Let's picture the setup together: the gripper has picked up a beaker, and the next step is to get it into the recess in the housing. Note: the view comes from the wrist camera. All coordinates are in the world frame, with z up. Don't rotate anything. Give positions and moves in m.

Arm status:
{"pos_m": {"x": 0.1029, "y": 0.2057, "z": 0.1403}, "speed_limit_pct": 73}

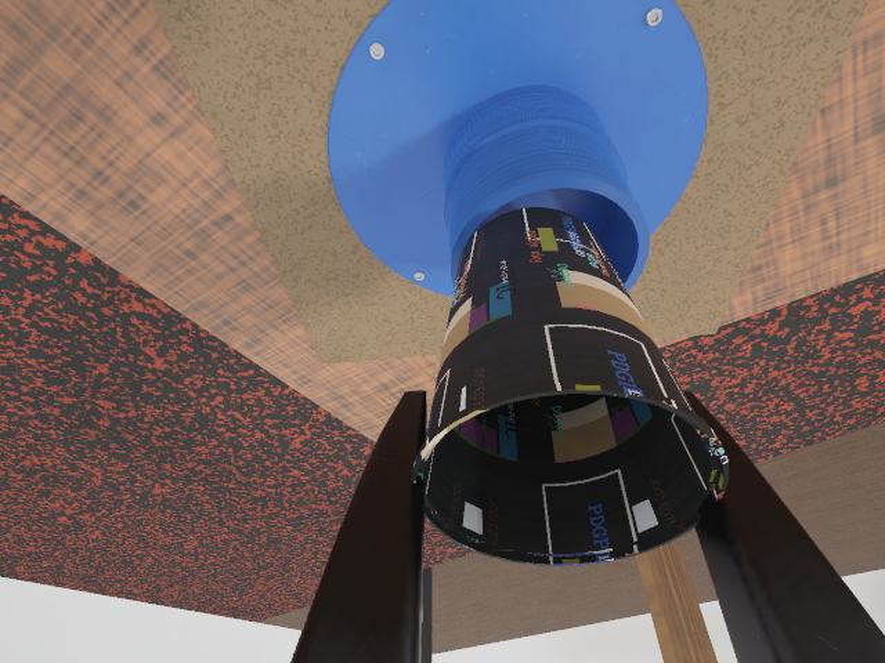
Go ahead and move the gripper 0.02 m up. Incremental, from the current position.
{"x": 0.0000, "y": 0.0000, "z": 0.0200}

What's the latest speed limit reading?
73%

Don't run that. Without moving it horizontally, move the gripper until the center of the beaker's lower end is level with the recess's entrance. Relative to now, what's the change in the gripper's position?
{"x": 0.0000, "y": 0.0000, "z": -0.0048}
